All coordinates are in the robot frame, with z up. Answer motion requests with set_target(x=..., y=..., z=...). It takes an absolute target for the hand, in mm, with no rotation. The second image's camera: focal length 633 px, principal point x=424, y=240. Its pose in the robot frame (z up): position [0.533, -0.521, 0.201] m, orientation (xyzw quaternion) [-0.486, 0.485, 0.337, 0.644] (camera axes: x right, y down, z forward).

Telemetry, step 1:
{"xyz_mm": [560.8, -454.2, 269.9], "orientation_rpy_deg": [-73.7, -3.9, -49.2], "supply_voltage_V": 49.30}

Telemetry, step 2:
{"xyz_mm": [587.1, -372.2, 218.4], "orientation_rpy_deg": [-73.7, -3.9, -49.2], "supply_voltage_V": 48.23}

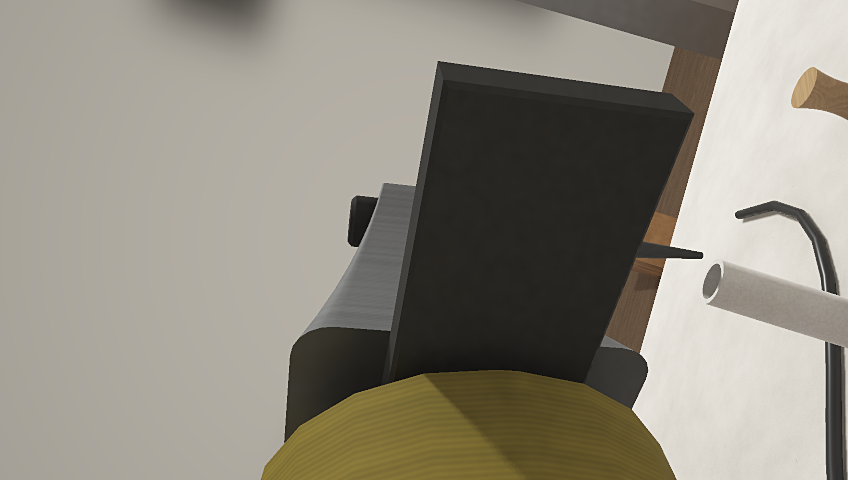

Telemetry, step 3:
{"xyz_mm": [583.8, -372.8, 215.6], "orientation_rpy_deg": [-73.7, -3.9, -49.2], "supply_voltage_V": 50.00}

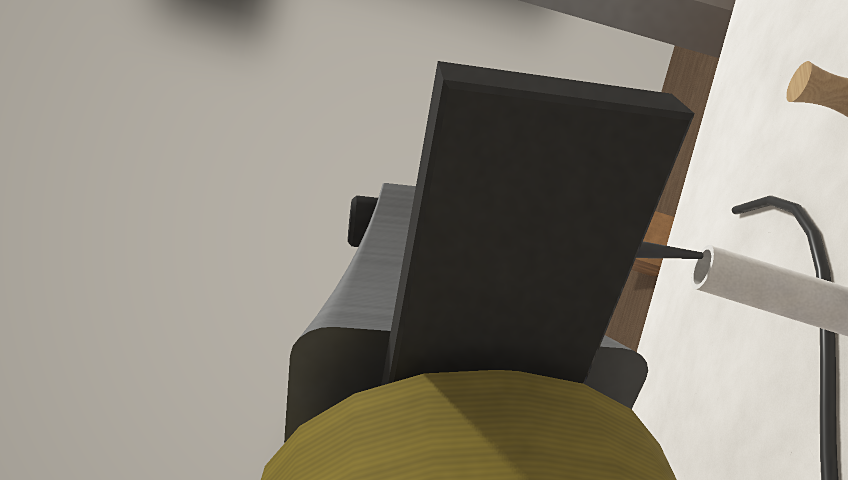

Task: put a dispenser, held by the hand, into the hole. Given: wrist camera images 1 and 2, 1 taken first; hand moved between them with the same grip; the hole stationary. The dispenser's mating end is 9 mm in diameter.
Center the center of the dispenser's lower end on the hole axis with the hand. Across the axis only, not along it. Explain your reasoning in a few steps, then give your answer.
Now at [583.8, -372.8, 215.6]
Move by [-1.9, 2.6, 0.0]
x: 583.8 - 1.9 = 581.9
y: -372.8 + 2.6 = -370.2
z: 215.6 + 0.0 = 215.6
So: set_target(x=581.9, y=-370.2, z=215.6)
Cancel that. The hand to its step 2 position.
set_target(x=587.1, y=-372.2, z=218.4)
